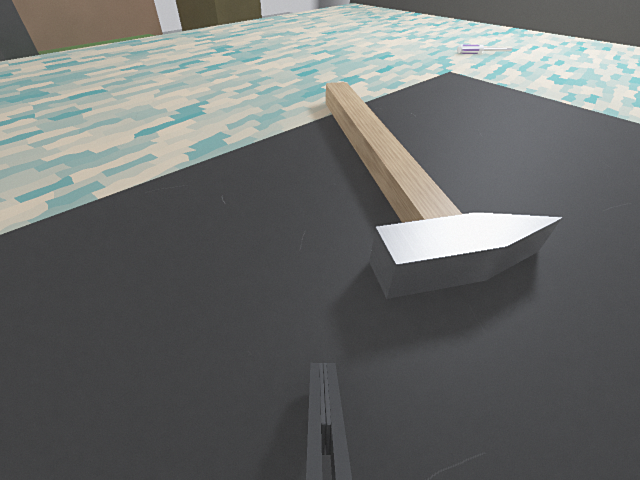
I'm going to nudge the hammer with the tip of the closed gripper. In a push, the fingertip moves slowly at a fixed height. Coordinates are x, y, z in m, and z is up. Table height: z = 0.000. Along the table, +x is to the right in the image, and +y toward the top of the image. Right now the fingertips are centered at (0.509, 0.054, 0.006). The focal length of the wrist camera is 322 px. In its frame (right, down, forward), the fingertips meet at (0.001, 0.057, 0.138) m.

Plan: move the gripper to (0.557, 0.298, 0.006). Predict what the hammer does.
It slides, and turns clockwise by about 10° (seen from above).
